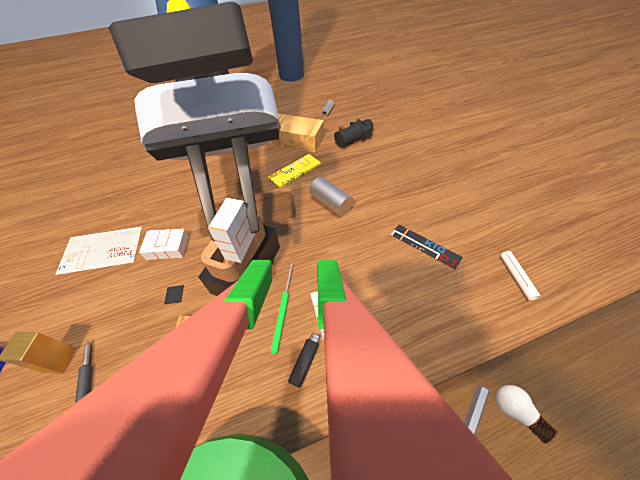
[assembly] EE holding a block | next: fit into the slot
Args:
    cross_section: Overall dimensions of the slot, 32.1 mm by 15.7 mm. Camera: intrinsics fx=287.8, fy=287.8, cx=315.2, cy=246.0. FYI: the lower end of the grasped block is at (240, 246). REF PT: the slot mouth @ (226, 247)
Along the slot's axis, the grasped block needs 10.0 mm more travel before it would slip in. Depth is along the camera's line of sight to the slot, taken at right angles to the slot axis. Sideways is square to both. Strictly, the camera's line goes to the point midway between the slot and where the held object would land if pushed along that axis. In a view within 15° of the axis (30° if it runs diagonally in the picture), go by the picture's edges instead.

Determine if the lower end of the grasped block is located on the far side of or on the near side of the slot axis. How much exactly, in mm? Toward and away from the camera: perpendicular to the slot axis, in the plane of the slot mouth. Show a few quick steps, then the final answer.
Lower end at (240, 246), slot at (226, 247)
Gap along the axis ≈ 10.0 mm
Pushed straight in, it lands at (243, 253)
Its miss has a component of 12.3 px to the near side
Scale that way ≈ 0.86 px/mm
Offset = 12.3 / 0.86 = 14.3 mm
So: 14.3 mm to the near side
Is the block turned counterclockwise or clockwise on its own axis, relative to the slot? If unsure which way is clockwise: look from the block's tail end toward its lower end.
Counterclockwise
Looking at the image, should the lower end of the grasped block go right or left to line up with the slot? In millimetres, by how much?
11.5 mm left
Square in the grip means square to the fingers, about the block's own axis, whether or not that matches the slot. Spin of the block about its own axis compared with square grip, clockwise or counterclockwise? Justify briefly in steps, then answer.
Across its lower end, its midline runs from (233, 245) to (247, 248)
Square in the fingers, that would run from (233, 248) to (248, 245)
So it's rolled about 29° clockwise
So: Clockwise
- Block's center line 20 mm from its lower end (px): (234, 232)
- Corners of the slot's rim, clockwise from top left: (228, 232), (242, 236), (224, 263), (209, 258)
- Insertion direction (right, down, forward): [0.04, 0.58, 0.81]
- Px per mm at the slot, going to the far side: 0.8
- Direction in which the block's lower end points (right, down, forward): [0.04, 0.58, 0.82]
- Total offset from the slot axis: 18.3 mm
